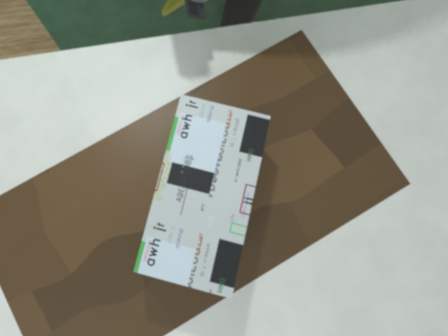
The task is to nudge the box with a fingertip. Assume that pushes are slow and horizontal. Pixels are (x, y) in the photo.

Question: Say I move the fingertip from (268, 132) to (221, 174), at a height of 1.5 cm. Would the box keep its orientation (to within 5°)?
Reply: No
